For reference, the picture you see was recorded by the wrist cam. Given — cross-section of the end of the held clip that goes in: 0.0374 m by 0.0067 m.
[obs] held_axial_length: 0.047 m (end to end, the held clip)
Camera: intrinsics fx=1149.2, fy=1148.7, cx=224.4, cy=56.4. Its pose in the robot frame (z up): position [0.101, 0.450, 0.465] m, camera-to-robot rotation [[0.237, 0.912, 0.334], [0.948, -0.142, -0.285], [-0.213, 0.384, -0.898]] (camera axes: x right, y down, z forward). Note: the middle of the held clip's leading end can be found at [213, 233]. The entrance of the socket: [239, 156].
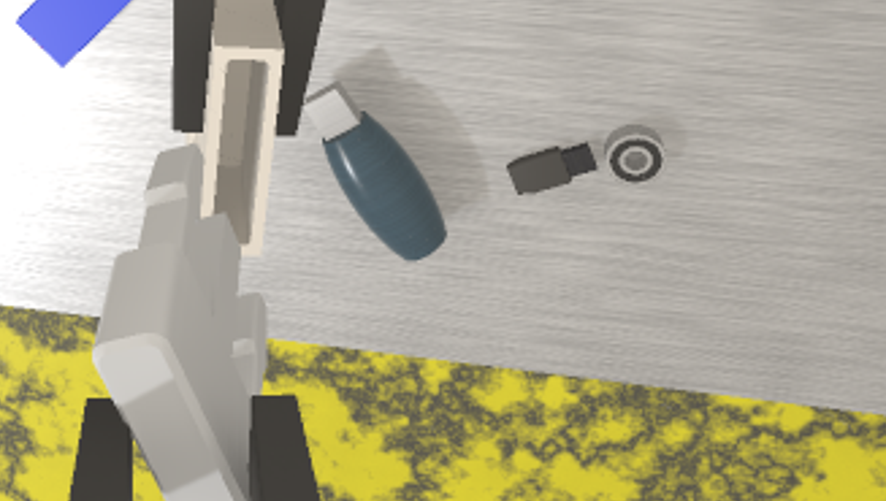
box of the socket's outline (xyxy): [210, 58, 269, 245]
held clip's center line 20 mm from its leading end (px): [203, 318]
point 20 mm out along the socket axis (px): [246, 218]
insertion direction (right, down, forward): [-0.05, -0.43, 0.90]
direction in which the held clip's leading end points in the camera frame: [0.07, -0.47, 0.88]
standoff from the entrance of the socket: 25 mm
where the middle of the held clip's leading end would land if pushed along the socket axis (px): [208, 154]
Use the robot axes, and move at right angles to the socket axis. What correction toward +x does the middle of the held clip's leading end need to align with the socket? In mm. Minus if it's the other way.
+2
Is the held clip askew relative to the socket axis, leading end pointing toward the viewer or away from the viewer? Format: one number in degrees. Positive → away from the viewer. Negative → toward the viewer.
-2
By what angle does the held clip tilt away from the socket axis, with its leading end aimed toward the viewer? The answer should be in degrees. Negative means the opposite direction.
+2
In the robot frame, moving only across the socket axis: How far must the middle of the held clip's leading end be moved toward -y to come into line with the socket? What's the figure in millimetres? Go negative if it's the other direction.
-5
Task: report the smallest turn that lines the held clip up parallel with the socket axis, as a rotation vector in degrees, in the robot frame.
[-7, -1, 1]
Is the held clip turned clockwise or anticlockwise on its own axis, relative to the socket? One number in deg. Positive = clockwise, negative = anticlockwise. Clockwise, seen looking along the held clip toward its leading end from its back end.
-24
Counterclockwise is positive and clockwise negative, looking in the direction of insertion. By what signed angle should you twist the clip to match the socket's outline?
-24°
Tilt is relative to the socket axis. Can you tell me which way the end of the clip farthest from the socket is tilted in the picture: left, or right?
Left
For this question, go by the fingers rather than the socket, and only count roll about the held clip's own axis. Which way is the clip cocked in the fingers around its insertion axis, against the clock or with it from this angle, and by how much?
Against the clock, 21°
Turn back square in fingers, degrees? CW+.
+21°
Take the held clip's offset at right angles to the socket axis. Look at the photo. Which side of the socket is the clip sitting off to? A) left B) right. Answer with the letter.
A
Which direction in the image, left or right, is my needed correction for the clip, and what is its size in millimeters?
Right, 5 mm
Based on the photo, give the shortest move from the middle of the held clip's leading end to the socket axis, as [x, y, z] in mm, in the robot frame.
[1.8, 5.0, -1.4]
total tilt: 7°
